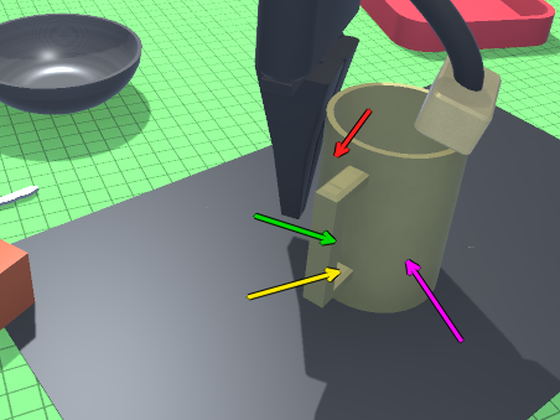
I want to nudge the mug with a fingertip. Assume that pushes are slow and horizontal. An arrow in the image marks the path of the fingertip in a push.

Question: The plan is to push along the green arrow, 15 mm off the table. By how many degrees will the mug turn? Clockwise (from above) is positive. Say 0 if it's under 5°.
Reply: 0
